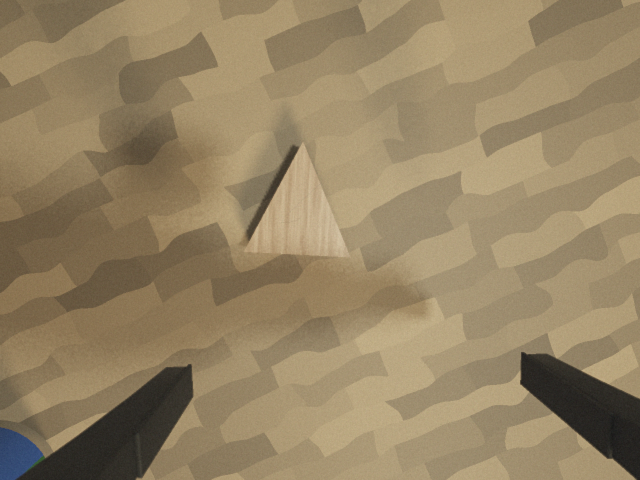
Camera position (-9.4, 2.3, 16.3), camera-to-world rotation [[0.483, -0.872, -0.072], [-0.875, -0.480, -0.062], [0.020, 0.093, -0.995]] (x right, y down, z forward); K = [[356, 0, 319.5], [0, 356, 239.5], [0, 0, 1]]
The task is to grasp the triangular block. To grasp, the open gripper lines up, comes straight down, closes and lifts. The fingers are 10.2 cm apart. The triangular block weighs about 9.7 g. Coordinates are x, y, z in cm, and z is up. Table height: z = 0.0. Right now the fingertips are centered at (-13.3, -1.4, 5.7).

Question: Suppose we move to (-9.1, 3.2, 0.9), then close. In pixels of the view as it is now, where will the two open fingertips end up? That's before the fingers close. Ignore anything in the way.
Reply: (178, 194) and (416, 187)

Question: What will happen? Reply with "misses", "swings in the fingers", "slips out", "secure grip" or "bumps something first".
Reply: secure grip

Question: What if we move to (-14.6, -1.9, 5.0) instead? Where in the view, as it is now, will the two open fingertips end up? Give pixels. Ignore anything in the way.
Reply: (193, 410) and (499, 398)

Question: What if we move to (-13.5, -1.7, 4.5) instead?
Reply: (208, 373) and (504, 362)

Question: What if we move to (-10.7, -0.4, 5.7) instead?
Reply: (199, 292) and (536, 281)

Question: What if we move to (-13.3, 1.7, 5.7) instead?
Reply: (99, 332) and (434, 321)

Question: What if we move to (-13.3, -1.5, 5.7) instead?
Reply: (196, 381) and (523, 369)
